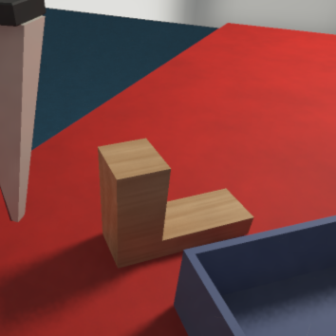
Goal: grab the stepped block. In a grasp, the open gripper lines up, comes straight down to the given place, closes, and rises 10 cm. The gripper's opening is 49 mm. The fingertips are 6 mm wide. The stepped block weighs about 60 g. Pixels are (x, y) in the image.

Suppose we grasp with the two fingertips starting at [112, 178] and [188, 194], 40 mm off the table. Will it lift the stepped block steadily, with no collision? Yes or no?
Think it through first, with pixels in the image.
Way in: clear.
The fingers overlap it by 28 mm from their tips.
They meet a corner or a slope.
That's too steep for friction to hold.
Answer: No
